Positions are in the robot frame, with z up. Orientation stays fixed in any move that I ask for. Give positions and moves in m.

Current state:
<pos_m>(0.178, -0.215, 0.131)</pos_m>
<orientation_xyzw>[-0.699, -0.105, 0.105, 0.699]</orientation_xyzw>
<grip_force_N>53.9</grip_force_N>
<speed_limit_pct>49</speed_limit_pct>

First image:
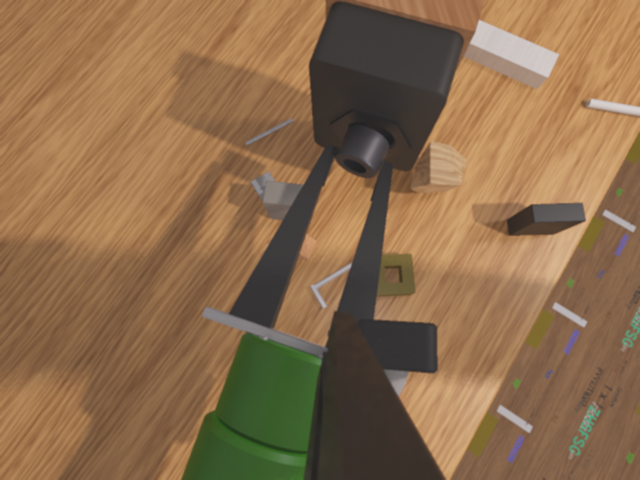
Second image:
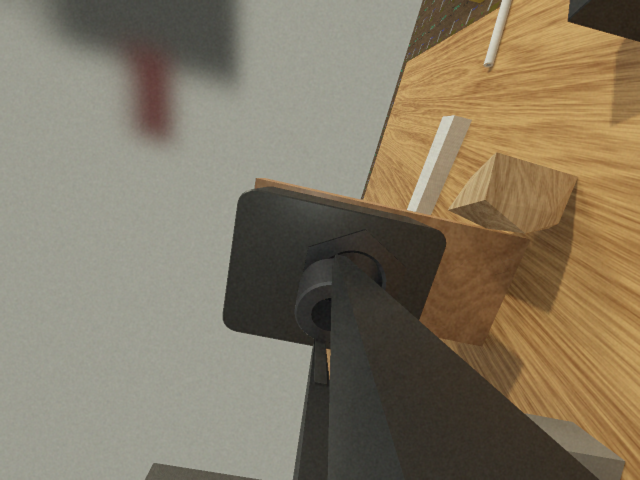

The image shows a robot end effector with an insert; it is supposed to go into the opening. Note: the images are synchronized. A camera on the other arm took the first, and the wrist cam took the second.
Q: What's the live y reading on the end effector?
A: -0.215
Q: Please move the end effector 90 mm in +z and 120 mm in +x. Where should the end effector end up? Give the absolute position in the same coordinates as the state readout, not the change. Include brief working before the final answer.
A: Now at (0.178, -0.215, 0.131)
Move by (0.120, 0.000, 0.090)
x: 0.178 + 0.120 = 0.298
y: -0.215 + 0.000 = -0.215
z: 0.131 + 0.090 = 0.221
=> (0.298, -0.215, 0.221)
